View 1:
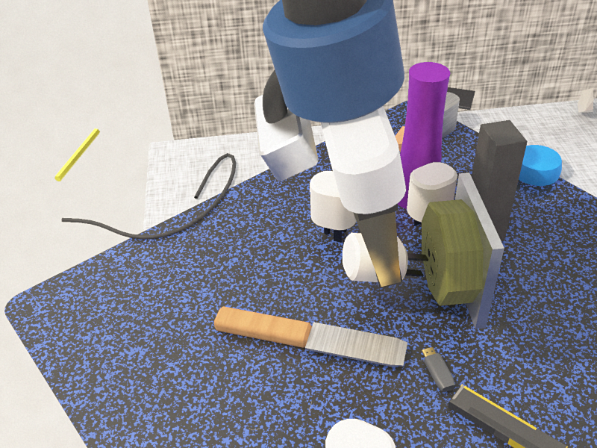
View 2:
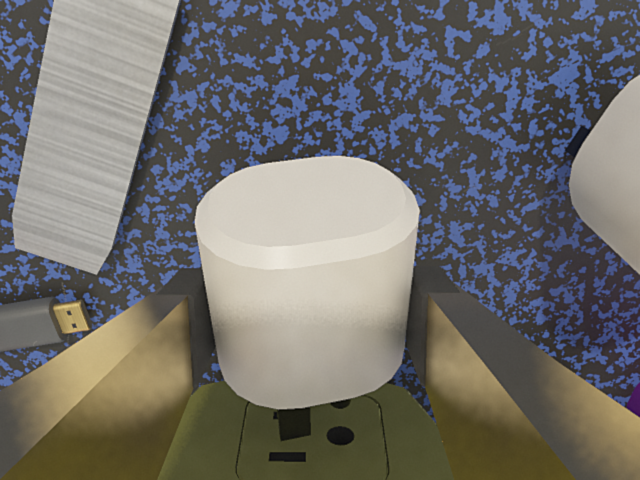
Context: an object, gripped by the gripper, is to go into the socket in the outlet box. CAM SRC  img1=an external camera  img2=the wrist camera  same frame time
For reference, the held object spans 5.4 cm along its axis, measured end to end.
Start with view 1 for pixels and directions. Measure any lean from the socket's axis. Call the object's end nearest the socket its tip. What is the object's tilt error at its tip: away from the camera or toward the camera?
The tip is off by 11° away from the camera.
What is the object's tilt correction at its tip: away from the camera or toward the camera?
The tip needs 11° toward the camera.
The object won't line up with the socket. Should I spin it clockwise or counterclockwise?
Spin it 13° clockwise.
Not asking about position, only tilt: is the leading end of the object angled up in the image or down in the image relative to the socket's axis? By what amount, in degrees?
9° down
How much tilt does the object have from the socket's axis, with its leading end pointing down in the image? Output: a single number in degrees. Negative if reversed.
9
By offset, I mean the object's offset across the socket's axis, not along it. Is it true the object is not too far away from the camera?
No
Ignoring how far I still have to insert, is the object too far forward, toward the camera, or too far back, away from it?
It's too far back.
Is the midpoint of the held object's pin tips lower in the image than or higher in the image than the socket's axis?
lower
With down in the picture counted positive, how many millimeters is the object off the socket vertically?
1.6 mm
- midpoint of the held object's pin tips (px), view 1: [422, 261]
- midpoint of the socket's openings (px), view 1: [430, 258]
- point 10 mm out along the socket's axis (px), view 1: [416, 260]
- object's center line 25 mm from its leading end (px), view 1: [388, 259]
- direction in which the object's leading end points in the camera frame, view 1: [0.97, 0.09, 0.23]
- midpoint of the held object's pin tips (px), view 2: [313, 406]
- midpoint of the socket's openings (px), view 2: [312, 435]
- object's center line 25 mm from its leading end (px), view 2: [310, 323]
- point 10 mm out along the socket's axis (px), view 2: [313, 397]
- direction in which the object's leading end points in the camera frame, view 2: [0.01, 0.78, 0.62]
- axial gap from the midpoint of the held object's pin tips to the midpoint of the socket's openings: 5.8 mm
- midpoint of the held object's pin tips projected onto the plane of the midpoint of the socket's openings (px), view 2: [313, 428]
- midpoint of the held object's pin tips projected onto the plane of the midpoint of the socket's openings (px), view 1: [430, 261]
